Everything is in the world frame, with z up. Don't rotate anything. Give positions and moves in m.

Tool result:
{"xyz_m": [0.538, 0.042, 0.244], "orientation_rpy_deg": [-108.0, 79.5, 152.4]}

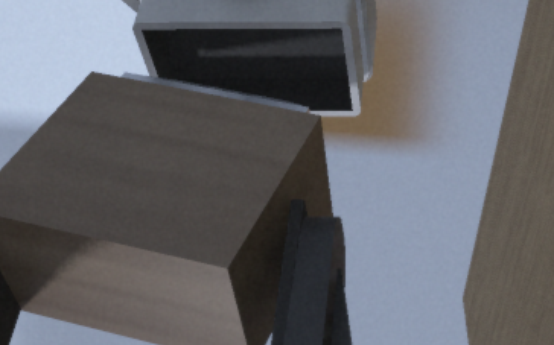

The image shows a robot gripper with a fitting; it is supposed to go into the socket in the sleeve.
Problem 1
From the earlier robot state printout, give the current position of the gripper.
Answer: [0.538, 0.042, 0.244]
